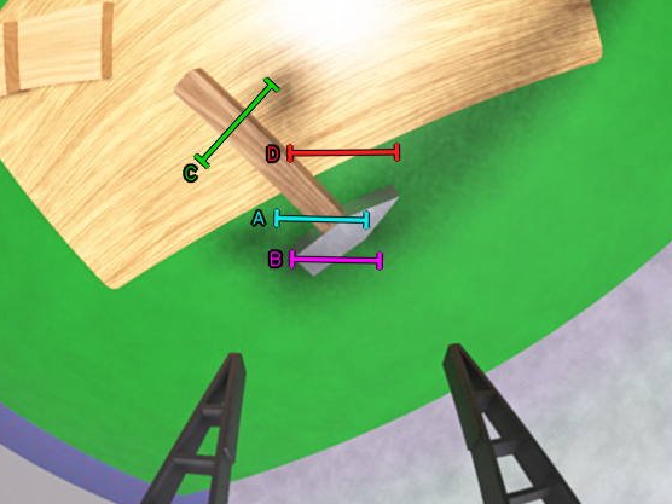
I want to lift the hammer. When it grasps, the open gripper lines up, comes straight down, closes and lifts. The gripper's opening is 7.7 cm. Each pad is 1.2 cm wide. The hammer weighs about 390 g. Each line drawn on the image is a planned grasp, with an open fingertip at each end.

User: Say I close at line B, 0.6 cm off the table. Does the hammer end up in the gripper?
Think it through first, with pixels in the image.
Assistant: Open fingertips: (292, 259) and (379, 260)
Way in: clear.
The fingers overlap it by 1.8 cm from their tips.
They only catch its edge, so the first finger pushes it aside.
Answer: No.
